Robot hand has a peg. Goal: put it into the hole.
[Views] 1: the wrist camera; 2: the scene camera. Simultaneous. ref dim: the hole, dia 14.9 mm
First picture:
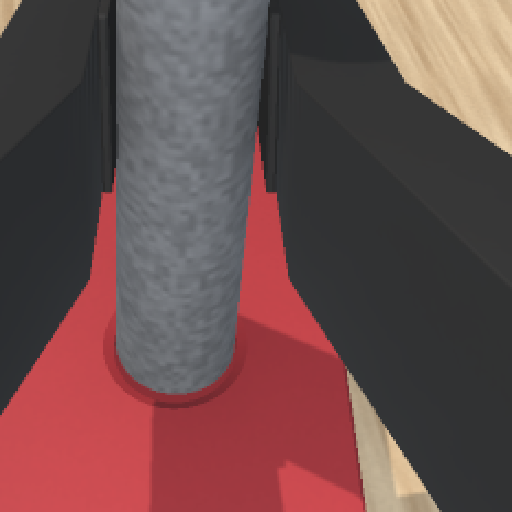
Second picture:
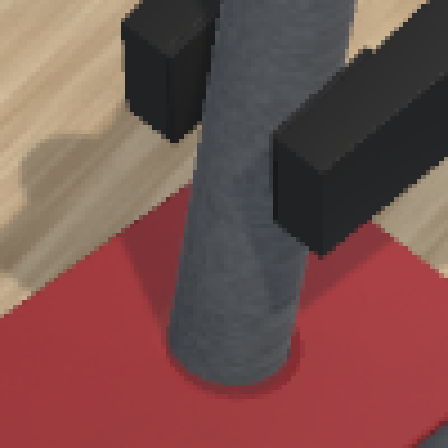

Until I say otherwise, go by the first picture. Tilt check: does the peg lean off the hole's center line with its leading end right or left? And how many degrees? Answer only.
2° left

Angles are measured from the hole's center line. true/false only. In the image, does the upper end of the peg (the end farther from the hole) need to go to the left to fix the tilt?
true

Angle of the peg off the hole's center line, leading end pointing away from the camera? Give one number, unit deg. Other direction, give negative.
0
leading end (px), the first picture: (175, 339)
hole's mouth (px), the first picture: (175, 342)
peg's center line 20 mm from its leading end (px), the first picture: (181, 224)
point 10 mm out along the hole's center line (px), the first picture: (174, 287)
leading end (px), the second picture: (228, 339)
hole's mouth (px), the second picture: (228, 342)
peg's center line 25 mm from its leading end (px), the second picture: (254, 195)
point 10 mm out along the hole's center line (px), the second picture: (240, 287)
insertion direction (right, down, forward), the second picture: [-0.01, 0.65, 0.76]
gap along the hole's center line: 0 mm
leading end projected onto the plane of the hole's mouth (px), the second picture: (228, 341)
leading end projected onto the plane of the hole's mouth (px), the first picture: (175, 342)
